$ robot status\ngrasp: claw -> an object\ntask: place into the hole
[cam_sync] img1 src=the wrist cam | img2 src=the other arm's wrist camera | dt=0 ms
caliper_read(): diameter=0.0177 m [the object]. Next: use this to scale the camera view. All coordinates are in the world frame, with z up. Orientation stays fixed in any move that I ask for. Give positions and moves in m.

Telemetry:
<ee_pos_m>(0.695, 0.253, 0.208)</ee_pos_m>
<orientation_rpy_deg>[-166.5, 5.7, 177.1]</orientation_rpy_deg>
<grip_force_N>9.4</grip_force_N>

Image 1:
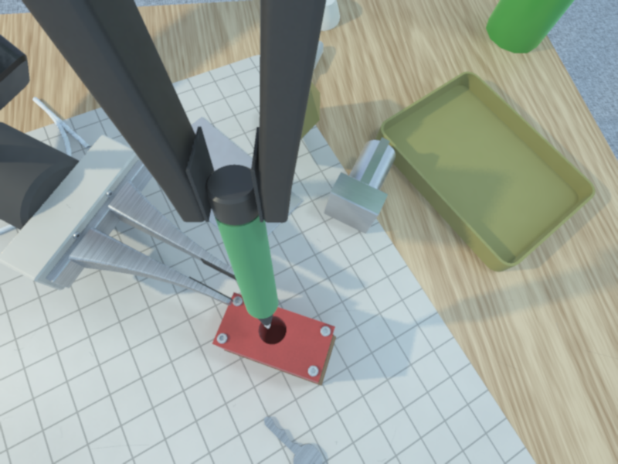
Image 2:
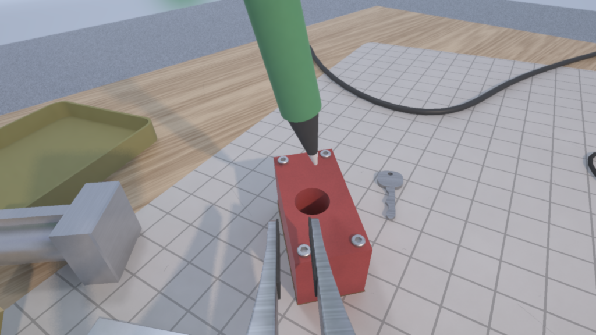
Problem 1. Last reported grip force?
9.4 N
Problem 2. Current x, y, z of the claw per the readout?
(0.695, 0.253, 0.208)
